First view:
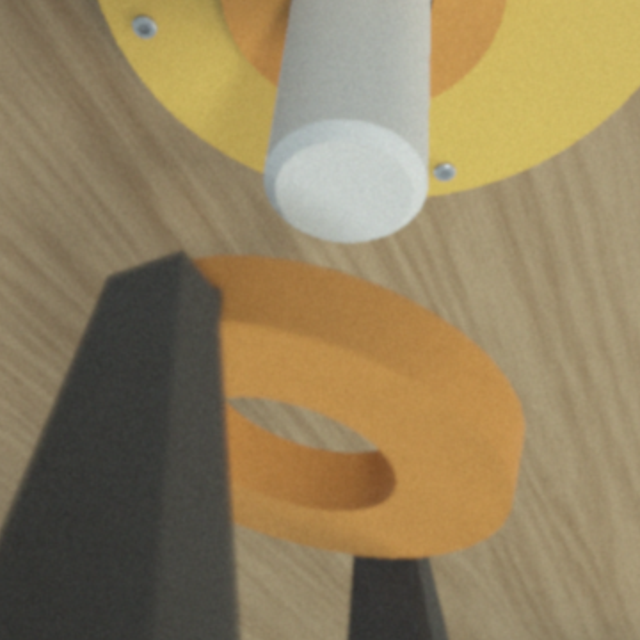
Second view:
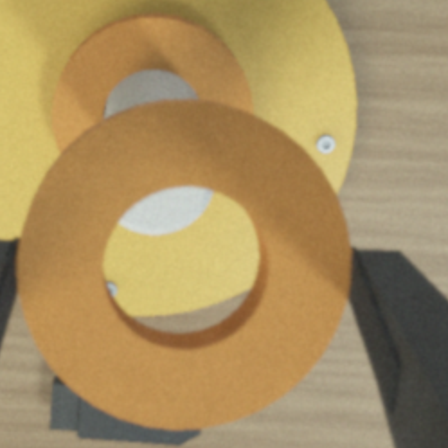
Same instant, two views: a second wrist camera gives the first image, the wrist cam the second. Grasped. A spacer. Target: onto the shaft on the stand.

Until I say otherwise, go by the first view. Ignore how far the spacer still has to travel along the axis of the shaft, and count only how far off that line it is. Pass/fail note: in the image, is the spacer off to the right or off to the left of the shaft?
Off to the left
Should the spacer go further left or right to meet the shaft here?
right
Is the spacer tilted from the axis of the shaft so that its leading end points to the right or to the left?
Right
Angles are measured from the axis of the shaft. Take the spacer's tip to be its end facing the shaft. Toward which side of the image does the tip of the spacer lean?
Right
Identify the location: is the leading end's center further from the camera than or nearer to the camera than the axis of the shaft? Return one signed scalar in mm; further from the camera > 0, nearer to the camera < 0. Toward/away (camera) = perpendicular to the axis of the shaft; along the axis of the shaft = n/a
-3.2
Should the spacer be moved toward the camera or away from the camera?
away from the camera
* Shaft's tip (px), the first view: (344,194)
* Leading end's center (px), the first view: (309,397)
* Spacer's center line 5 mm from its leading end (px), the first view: (298,432)
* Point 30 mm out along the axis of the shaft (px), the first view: (329,358)
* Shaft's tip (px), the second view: (155,181)
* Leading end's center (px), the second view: (181,256)
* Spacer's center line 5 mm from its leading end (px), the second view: (184,264)
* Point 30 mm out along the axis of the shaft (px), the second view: (157,238)
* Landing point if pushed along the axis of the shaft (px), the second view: (173,181)
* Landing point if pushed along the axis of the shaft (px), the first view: (332,177)
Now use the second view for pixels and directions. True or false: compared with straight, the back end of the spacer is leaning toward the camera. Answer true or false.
true
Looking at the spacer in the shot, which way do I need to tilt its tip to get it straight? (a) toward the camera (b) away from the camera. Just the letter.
a
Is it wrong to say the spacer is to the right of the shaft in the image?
No
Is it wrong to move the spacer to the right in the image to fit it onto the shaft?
Yes
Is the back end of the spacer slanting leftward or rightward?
It slants rightward.
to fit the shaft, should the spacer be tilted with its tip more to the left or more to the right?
right
